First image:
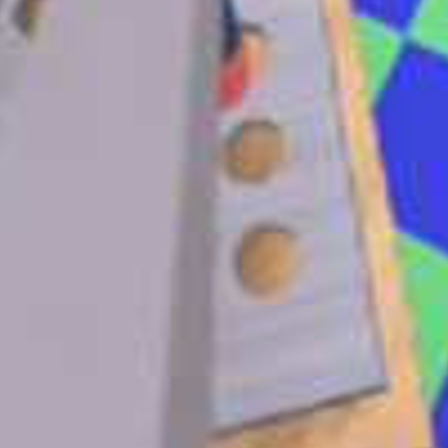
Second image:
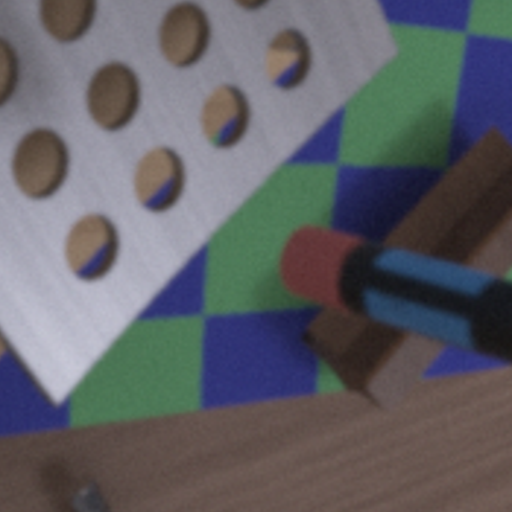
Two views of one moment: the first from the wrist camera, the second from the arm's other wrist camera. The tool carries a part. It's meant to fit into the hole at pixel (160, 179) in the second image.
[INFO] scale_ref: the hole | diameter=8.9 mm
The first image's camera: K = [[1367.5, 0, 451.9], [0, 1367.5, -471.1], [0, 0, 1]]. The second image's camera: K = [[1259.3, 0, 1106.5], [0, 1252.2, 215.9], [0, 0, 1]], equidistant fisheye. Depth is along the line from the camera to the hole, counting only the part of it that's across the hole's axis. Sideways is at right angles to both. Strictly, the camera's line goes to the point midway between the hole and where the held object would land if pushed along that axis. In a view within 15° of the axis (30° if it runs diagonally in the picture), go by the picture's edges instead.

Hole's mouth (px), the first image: [253, 151]
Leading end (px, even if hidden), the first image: [216, 81]
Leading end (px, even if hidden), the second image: [299, 258]
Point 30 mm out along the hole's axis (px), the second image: [284, 210]
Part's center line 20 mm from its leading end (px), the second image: [419, 295]
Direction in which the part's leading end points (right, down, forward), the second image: [-0.96, -0.18, 0.20]
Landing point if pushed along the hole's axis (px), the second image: [140, 212]
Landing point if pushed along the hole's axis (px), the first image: [269, 187]
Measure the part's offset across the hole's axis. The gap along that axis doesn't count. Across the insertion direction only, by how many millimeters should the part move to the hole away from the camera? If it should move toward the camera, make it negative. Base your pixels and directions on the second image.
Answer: +1.9 mm
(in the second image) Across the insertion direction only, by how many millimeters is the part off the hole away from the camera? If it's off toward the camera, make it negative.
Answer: -1.9 mm
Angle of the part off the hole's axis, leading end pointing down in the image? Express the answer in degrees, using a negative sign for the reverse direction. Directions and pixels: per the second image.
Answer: -1
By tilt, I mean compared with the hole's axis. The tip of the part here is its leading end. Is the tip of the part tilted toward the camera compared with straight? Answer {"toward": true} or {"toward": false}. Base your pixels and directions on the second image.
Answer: {"toward": true}
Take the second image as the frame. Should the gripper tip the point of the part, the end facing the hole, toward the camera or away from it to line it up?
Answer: Away from it
